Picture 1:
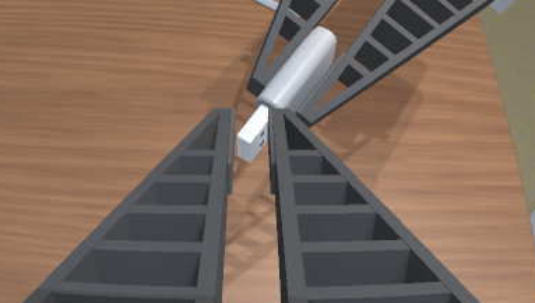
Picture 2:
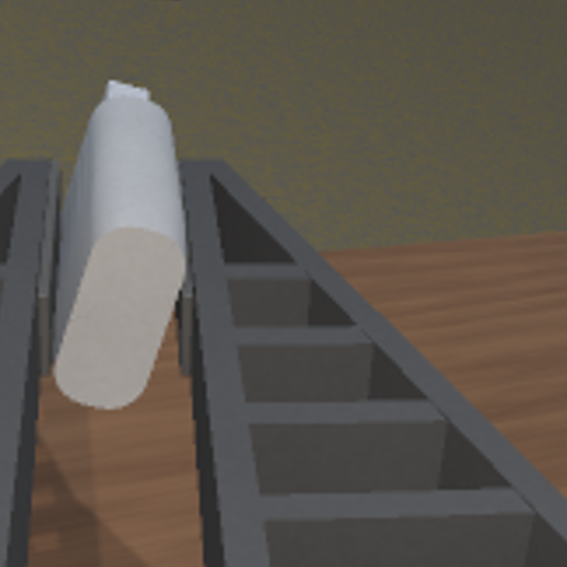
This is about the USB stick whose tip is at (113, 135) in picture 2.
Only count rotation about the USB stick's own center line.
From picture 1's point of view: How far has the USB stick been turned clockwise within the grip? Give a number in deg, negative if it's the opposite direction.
-17
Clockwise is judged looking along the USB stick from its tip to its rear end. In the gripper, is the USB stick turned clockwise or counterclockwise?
Counterclockwise
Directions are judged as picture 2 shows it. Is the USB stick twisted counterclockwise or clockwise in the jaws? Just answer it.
Clockwise
